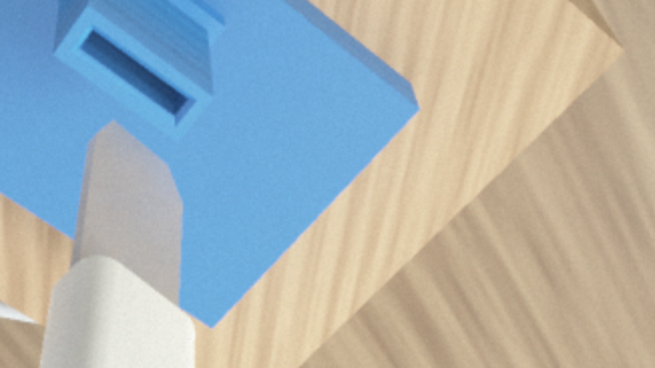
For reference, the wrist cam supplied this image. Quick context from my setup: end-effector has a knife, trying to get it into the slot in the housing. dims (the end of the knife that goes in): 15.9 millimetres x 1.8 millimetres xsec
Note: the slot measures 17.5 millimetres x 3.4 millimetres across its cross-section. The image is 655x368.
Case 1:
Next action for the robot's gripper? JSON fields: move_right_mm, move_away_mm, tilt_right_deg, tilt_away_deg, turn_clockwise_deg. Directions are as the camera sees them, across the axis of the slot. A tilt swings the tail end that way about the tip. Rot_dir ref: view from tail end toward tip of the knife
{"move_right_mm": -0.7, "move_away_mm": -5.1, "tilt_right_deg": 3, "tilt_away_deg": -2, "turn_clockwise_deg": -5}
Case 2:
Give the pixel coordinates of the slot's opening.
[134, 76]
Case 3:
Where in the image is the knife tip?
[138, 144]
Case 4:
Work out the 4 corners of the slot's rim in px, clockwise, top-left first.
[92, 31], [188, 101], [174, 119], [78, 50]
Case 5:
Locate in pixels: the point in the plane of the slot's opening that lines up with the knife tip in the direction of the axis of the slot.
[138, 109]
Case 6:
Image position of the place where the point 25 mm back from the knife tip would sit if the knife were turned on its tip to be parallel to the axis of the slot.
[138, 236]
